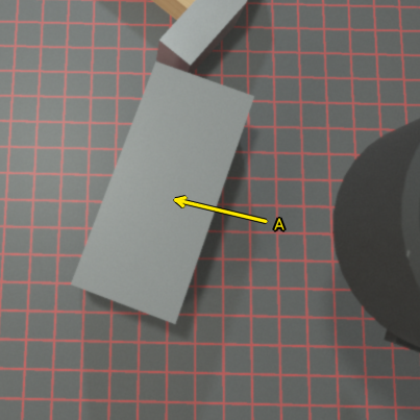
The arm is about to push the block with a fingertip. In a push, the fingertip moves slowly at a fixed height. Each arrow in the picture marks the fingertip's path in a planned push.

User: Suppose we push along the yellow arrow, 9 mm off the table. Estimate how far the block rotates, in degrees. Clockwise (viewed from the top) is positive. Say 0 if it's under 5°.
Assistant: 0
